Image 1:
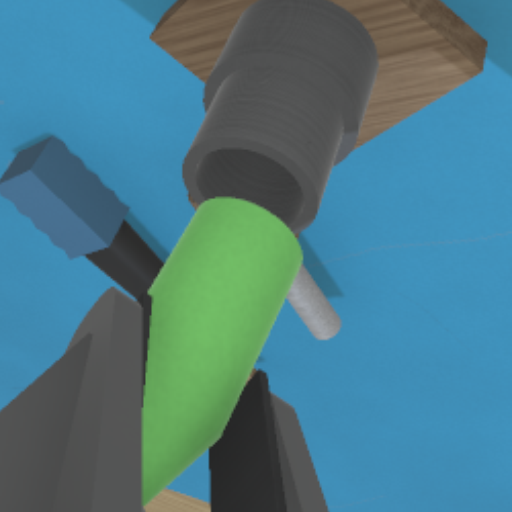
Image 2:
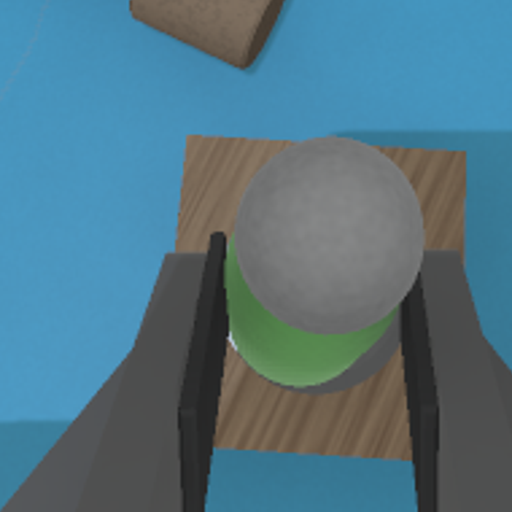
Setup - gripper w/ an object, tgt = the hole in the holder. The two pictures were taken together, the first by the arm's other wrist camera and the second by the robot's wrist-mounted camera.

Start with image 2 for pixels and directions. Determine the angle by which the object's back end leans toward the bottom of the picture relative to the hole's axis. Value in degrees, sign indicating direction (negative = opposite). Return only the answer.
-5
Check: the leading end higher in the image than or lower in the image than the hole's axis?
Lower
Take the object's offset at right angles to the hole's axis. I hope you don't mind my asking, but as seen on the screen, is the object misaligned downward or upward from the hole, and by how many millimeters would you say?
Downward, 3 mm
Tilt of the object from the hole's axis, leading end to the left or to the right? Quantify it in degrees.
4° left
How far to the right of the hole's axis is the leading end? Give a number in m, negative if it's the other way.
-0.001
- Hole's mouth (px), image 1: (248, 189)
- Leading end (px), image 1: (249, 235)
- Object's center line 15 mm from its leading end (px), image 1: (193, 340)
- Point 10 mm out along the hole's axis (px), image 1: (223, 250)
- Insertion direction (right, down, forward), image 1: [0.34, -0.62, 0.71]
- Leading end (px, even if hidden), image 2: (300, 306)
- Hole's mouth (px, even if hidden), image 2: (315, 280)
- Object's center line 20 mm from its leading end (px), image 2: (313, 274)
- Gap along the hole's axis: 0.008 m
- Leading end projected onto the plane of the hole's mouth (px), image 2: (301, 308)
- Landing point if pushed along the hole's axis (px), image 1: (268, 186)
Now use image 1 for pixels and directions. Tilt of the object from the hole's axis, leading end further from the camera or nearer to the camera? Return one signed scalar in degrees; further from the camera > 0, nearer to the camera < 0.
-4
